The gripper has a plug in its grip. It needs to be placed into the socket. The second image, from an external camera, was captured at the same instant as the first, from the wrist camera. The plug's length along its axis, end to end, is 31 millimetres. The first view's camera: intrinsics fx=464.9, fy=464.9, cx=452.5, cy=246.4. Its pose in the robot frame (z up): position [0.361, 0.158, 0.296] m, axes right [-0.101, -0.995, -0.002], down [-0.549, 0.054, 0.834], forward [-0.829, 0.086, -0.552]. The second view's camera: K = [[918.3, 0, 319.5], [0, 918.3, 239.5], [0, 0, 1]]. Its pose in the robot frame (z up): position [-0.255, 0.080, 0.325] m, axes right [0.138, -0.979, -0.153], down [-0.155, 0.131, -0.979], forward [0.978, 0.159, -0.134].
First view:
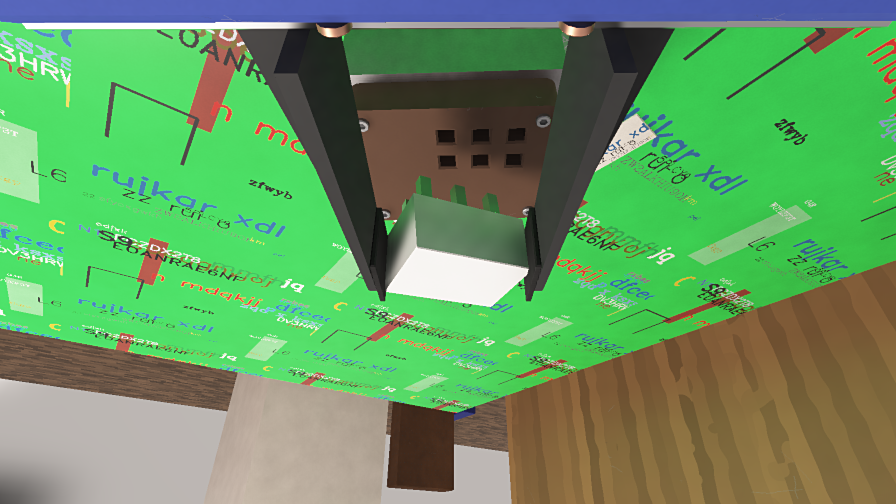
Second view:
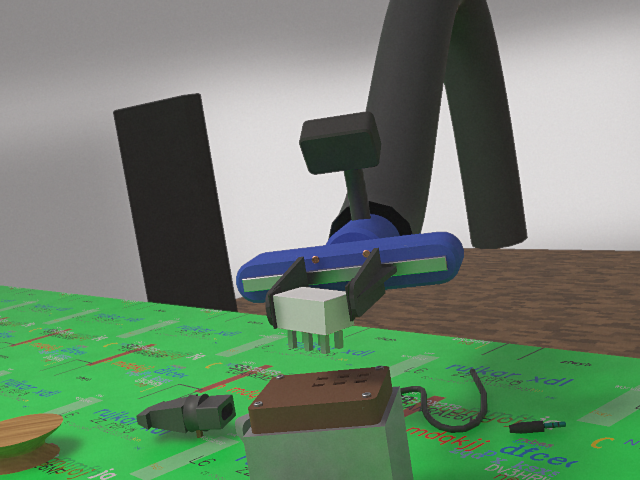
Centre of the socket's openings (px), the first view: (481, 149)
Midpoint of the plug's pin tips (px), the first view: (449, 200)
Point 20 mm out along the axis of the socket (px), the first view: (483, 193)
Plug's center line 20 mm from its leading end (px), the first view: (455, 250)
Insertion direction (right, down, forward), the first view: [0.00, -0.83, 0.55]
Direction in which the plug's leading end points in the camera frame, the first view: [-0.09, -0.82, 0.56]
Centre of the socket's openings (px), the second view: (341, 379)
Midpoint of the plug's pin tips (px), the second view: (315, 347)
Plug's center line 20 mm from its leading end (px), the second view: (313, 313)
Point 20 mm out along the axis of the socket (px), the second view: (336, 345)
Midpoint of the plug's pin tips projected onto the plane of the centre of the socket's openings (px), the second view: (321, 382)
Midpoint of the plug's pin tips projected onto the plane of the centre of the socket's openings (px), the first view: (449, 155)

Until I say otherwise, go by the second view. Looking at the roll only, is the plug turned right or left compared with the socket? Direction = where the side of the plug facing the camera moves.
Left

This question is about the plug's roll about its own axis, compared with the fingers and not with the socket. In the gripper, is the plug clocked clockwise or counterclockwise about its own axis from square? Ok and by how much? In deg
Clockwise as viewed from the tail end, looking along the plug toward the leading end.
26° clockwise

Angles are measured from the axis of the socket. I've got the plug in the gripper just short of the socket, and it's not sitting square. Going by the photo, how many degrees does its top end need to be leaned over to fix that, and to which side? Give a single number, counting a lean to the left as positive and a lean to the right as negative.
5°

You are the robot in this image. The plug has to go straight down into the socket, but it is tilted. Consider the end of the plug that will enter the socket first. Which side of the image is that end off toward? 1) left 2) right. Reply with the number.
1

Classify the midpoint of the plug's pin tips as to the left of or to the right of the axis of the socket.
Left
